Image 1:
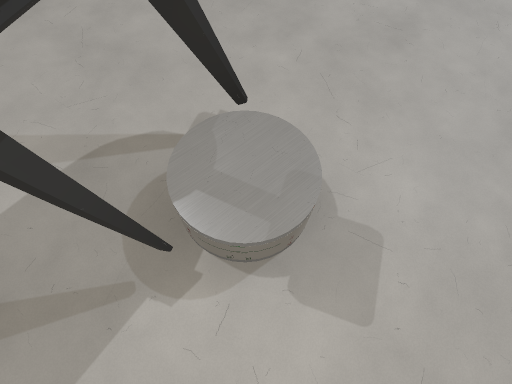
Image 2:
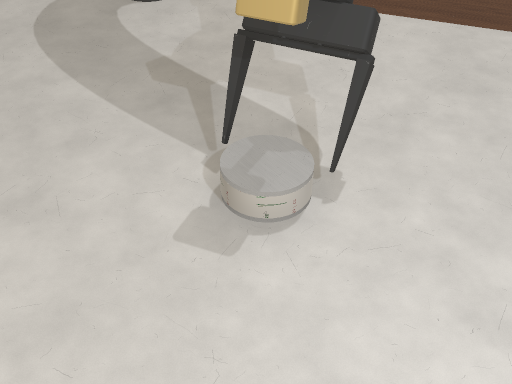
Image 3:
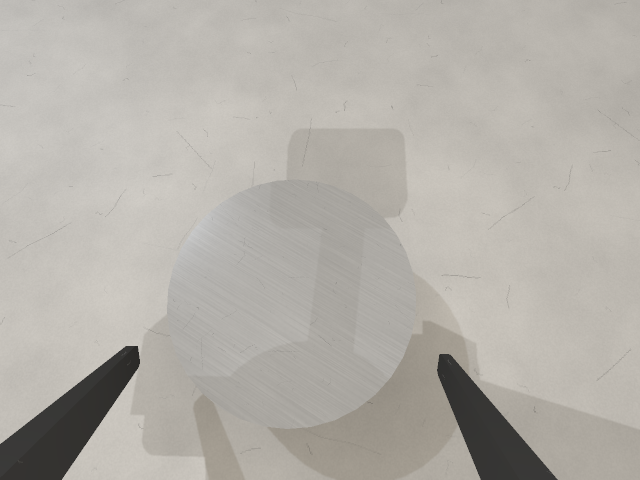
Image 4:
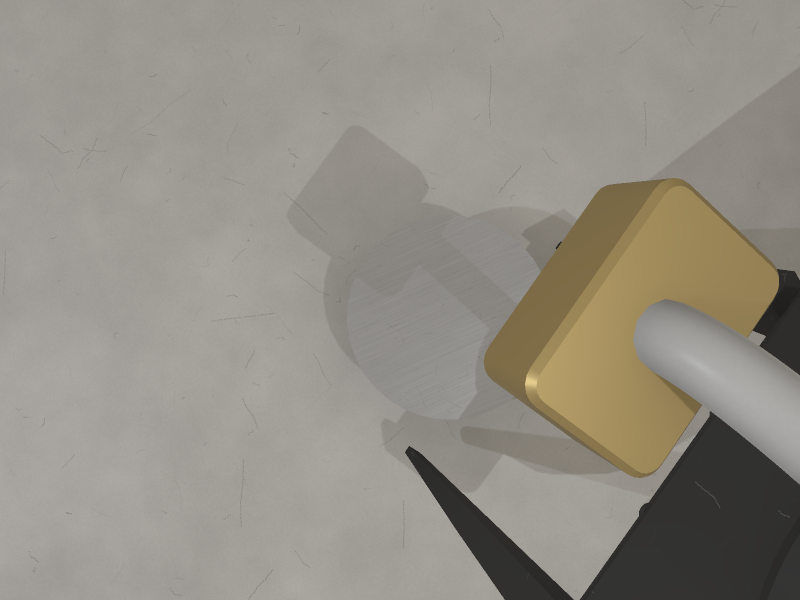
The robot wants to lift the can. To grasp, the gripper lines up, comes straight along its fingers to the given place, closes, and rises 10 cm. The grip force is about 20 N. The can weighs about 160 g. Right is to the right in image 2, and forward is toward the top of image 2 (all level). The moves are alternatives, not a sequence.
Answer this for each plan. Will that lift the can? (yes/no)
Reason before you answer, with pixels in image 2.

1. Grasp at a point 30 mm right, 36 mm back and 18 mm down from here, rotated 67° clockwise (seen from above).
Open fingertips: (314, 238) and (306, 162)
Their height above the table: 7 mm
Way in: clear.
The fingers overlap it by 10 mm from their tips.
They only catch its edge, so the first finger pushes it aside.
Answer: no

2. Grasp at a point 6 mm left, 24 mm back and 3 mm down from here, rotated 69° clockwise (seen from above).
Open fingertips: (269, 214) and (271, 141)
Their height above the table: 22 mm
Way in: clear.
The fingers overlap it by 18 mm from their tips.
Width at the pads: 84 mm
Once gripped, the pads press on it about 5° from head-on.
Weight: about 160 g
Center of mass: (266, 176)
The pads can hold that.
Answer: yes

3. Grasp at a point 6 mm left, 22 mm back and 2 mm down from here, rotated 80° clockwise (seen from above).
Open fingertips: (257, 211) and (281, 141)
Their height above the table: 22 mm
Way in: clear.
The fingers overlap it by 18 mm from their tips.
Width at the pads: 84 mm
Once gripped, the pads press on it about 5° from head-on.
Weight: about 160 g
Center of mass: (266, 176)
The pads can hold that.
Answer: yes
